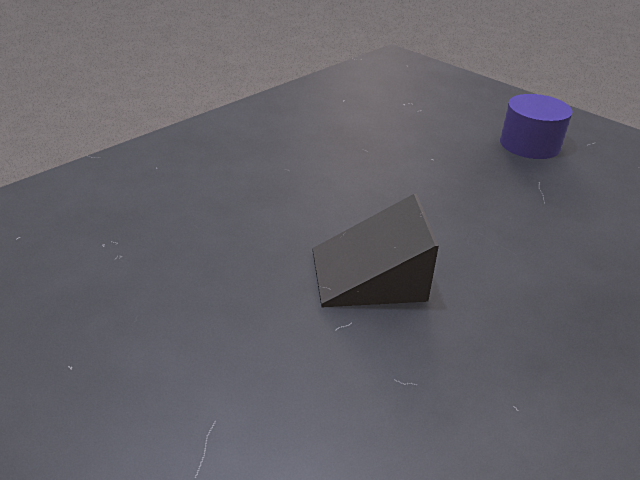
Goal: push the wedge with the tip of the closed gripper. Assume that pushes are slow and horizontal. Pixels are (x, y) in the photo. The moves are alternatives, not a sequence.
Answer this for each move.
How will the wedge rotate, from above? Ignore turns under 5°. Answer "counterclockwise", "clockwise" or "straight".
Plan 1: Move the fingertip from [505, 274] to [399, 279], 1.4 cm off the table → clockwise
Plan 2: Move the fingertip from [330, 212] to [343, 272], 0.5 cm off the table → counterclockwise
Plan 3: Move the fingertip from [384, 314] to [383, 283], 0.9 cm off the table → straight
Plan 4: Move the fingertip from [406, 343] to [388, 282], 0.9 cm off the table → straight
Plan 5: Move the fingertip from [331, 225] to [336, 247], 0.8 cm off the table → counterclockwise
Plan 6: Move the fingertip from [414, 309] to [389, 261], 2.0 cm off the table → straight
